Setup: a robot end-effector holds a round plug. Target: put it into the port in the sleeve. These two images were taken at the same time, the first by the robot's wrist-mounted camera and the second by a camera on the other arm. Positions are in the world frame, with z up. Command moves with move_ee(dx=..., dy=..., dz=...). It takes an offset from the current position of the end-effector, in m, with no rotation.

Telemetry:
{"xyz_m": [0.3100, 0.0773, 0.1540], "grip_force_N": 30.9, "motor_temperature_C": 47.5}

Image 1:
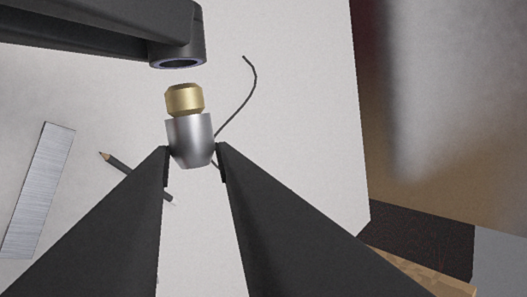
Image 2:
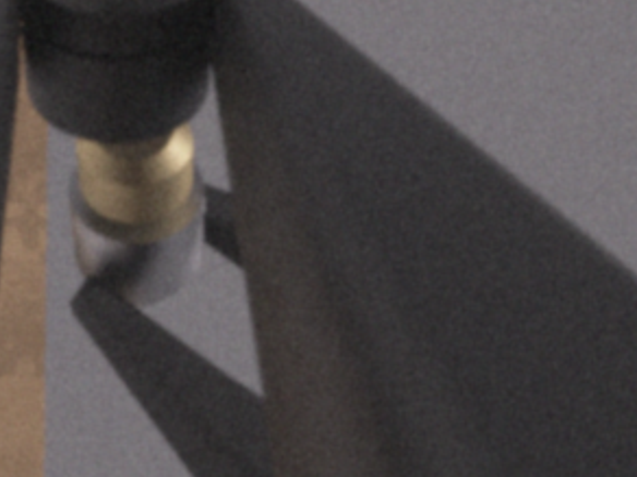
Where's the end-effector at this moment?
[0.3100, 0.0773, 0.1540]
